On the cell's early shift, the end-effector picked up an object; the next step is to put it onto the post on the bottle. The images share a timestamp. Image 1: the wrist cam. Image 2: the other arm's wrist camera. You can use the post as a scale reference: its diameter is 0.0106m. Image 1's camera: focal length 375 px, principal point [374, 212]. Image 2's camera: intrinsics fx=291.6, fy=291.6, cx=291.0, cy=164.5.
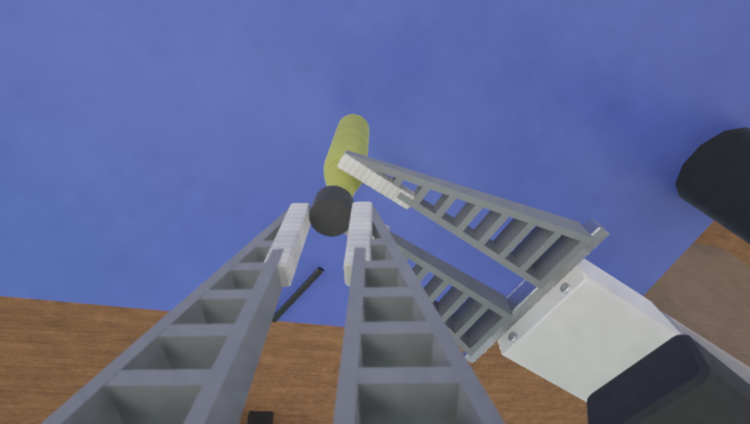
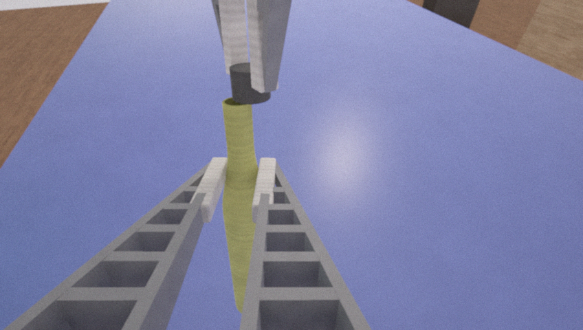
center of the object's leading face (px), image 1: [334, 203]
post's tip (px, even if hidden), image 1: [335, 217]
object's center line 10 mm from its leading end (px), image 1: [330, 216]
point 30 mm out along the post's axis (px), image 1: [325, 266]
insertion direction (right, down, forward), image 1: [0.00, -0.46, 0.89]
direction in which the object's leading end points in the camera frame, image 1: [0.01, -0.47, 0.88]
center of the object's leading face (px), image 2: [251, 97]
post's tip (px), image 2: [236, 101]
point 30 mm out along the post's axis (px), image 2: [228, 6]
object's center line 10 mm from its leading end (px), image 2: [249, 70]
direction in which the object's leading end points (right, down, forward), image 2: [-0.01, 0.85, 0.53]
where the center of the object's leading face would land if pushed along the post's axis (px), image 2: [251, 98]
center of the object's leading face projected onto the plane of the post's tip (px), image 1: [334, 203]
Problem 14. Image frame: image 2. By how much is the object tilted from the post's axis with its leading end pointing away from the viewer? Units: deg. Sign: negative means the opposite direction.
0
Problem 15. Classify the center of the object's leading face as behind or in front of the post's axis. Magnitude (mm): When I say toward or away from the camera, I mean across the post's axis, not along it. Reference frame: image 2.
2 mm behind
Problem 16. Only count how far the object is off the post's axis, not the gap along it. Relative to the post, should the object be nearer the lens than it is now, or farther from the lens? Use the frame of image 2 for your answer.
Nearer
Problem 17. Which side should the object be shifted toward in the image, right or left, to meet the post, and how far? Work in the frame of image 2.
Left, 5 mm
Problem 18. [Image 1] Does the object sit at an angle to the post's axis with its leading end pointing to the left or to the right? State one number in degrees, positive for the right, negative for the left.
0
